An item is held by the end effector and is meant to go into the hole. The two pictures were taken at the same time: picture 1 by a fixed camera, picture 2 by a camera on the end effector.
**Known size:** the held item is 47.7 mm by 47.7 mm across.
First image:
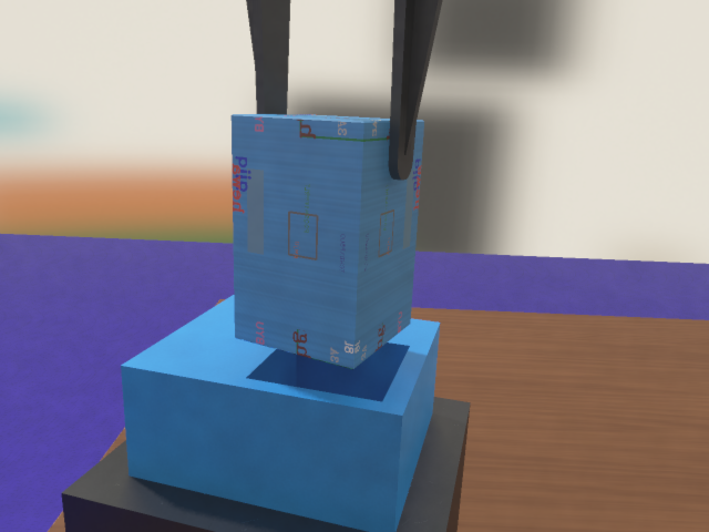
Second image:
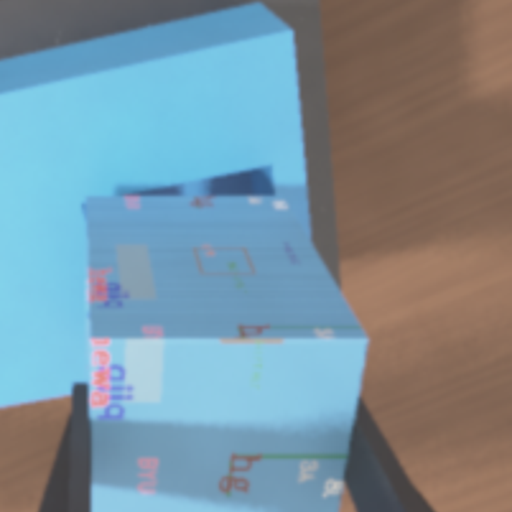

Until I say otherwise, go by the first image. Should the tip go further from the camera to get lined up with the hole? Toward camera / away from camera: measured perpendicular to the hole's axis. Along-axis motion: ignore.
No

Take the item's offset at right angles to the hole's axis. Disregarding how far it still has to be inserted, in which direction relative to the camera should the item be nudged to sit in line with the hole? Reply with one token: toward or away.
toward

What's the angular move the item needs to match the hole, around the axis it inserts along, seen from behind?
11.8 degrees counterclockwise

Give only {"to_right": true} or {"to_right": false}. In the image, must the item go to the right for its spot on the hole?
{"to_right": true}

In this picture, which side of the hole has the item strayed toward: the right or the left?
It has strayed toward the left.

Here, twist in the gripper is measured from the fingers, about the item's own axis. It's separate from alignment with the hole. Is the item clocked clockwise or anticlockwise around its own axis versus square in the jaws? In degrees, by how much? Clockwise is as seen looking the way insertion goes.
0.0°
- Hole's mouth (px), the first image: (334, 360)
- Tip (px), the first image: (326, 331)
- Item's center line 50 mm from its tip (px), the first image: (330, 197)
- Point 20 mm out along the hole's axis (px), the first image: (335, 310)
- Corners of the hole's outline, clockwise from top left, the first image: (245, 378), (296, 329), (410, 345), (382, 401)
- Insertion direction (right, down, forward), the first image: [-0.04, 0.96, 0.27]
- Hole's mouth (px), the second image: (189, 271)
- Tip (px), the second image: (178, 285)
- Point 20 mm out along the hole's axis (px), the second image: (197, 303)
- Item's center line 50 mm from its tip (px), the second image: (201, 382)
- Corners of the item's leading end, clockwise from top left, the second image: (85, 195), (282, 195), (263, 367), (84, 367)
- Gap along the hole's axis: 10.7 mm
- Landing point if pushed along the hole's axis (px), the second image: (174, 269)
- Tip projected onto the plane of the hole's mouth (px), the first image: (325, 357)

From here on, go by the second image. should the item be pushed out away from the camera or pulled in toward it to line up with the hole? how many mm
pushed out away from the camera, 1.6 mm

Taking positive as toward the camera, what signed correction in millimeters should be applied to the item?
-1.6 mm
